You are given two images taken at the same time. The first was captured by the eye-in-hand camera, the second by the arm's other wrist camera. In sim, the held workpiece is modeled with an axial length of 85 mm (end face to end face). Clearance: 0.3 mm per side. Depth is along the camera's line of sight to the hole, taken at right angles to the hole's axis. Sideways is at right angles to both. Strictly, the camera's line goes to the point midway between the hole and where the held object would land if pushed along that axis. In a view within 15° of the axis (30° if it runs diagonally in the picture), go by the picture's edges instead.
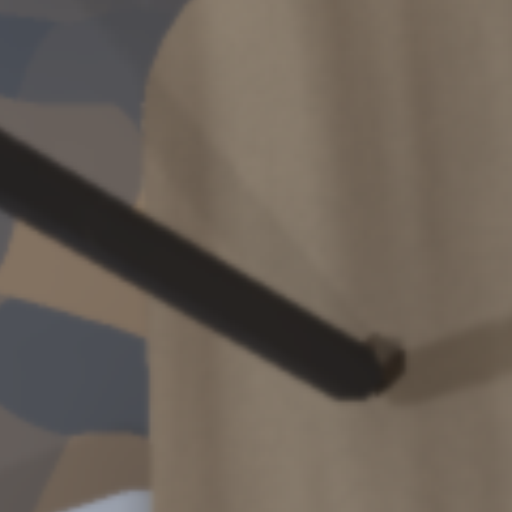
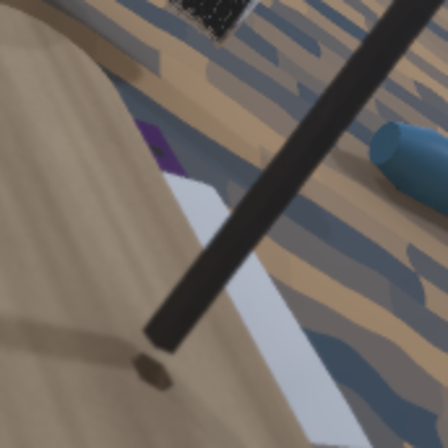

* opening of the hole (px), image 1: (376, 364)
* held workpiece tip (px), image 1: (358, 377)
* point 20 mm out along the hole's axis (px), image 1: (161, 229)
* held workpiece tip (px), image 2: (159, 339)
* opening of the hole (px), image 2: (152, 371)
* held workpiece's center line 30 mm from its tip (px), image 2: (375, 57)
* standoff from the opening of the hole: 2 mm
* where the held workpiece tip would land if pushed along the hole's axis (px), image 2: (145, 356)
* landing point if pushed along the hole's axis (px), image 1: (378, 389)
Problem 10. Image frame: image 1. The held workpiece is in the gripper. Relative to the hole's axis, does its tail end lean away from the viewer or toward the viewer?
toward
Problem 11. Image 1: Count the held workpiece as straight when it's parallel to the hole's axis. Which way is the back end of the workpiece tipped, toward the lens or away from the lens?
Toward the lens
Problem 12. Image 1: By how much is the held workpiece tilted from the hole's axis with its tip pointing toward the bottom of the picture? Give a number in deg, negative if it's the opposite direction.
-1
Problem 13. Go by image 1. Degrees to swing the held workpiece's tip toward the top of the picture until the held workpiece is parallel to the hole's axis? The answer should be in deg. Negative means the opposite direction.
-1
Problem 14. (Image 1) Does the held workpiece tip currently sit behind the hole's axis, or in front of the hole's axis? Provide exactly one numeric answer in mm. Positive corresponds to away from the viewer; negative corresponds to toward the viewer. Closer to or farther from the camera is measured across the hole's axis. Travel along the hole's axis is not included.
-1
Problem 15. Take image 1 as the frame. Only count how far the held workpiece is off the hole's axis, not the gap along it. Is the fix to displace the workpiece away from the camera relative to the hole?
Yes
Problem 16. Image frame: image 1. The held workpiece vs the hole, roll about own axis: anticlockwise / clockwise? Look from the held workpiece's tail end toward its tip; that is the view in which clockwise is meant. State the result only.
anticlockwise
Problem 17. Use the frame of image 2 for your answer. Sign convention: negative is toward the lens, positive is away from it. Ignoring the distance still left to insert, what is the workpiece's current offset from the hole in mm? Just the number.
1
